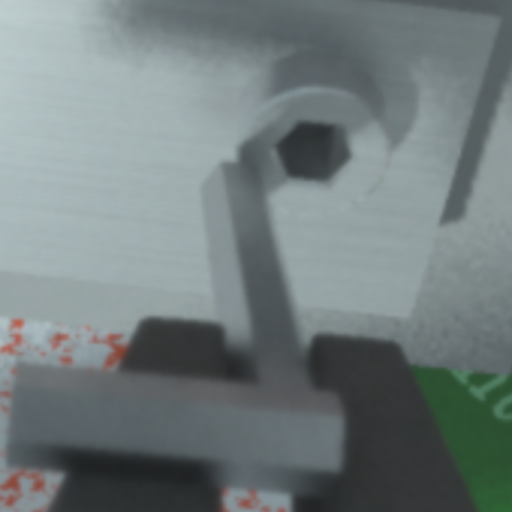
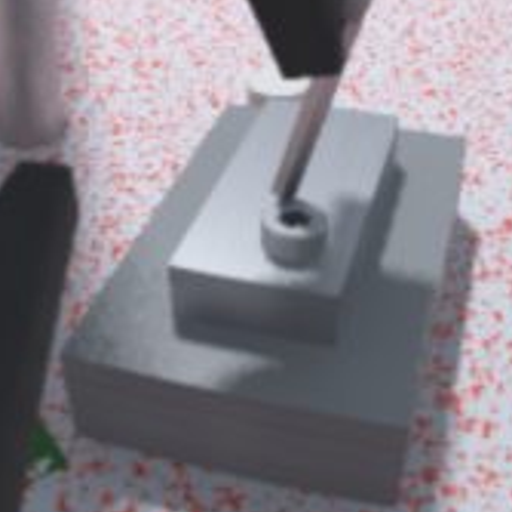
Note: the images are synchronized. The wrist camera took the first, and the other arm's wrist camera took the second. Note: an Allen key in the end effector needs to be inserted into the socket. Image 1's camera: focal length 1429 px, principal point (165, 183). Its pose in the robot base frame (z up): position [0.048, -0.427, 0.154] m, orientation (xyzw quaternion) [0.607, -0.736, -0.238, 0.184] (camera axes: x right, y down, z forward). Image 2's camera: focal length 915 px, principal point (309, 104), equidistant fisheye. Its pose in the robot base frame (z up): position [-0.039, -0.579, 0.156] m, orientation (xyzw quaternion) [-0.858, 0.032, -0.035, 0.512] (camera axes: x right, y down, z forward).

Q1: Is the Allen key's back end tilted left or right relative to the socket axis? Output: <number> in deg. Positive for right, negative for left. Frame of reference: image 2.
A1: 15.9
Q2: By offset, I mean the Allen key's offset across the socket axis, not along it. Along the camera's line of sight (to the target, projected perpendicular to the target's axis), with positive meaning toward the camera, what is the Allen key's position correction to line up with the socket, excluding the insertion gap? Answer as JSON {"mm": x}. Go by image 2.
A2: {"mm": 8}
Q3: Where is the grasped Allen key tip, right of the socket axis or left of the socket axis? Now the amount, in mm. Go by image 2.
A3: left, 2 mm
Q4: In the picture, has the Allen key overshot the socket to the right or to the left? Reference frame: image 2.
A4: It has overshot to the left.
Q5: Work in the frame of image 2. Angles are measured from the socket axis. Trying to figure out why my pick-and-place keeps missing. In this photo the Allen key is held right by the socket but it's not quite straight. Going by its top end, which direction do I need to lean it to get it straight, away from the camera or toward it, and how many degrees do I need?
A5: Away from the camera, 4.0°
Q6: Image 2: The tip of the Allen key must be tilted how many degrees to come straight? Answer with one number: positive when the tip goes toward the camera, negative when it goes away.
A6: +4.0°
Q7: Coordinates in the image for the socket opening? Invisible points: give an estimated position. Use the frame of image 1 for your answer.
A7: (314, 155)
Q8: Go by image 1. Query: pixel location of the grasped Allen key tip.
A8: (233, 189)
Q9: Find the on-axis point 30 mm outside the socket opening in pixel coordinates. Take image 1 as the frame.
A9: (341, 382)
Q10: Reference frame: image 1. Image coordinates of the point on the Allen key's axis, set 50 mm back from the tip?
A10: (287, 465)
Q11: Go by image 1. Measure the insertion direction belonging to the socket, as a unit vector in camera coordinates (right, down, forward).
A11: [0.02, -0.57, 0.82]
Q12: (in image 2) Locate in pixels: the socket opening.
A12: (294, 217)
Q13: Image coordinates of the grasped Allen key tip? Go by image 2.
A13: (283, 193)
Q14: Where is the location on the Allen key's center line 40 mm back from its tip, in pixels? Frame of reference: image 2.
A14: (343, 34)
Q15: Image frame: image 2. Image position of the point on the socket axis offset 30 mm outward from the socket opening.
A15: (297, 87)
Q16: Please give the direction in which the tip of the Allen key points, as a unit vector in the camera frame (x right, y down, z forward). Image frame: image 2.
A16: [-0.30, 0.81, 0.51]
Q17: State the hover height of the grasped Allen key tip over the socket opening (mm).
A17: 1 mm
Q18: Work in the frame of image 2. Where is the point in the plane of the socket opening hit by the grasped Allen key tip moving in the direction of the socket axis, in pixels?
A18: (283, 196)
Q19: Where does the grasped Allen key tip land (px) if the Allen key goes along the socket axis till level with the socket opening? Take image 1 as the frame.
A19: (233, 184)
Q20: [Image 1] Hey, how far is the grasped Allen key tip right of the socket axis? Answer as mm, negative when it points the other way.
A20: -8
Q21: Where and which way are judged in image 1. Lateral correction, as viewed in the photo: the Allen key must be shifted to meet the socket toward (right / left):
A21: Right
